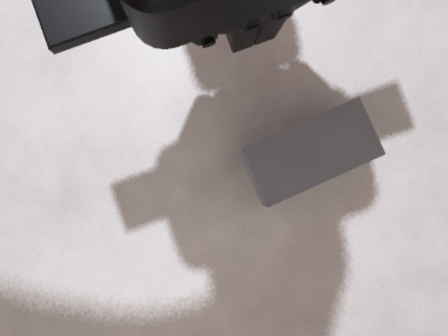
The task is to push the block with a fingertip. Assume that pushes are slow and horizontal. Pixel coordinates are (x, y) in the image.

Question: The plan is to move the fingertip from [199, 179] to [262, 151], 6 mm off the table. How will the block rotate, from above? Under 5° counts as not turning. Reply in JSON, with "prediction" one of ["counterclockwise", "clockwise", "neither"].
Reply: {"prediction": "clockwise"}
